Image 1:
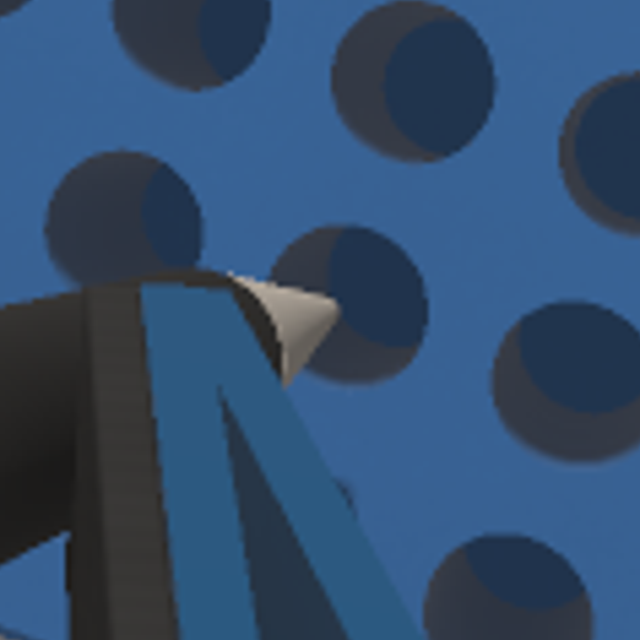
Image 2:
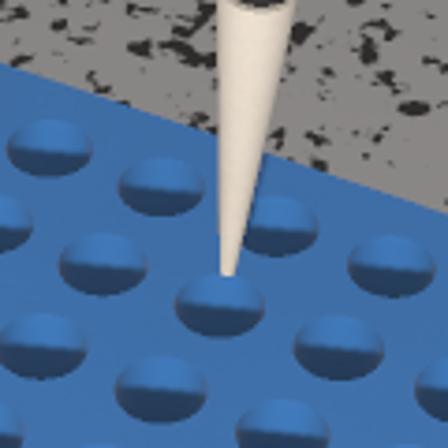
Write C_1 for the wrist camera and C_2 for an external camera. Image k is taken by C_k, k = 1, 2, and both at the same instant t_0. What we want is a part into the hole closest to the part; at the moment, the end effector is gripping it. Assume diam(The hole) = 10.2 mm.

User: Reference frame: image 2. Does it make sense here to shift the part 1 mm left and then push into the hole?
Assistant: Not yet. Swing the part's rear end 3° left, pivoting on its tip. Then make that move, and slide it straight in.
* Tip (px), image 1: (324, 311)
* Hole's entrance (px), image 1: (345, 307)
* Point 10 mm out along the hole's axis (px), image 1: (329, 317)
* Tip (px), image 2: (227, 271)
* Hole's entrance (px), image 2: (219, 305)
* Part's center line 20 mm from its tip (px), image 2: (242, 136)
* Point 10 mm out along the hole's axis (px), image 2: (221, 240)
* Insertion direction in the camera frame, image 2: [-0.06, 0.73, 0.68]
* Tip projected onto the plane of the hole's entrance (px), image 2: (226, 306)
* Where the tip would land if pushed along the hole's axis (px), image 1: (333, 306)
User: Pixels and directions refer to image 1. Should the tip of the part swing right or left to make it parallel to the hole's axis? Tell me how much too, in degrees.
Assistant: 3° left
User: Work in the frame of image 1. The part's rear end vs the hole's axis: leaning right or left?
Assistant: Left
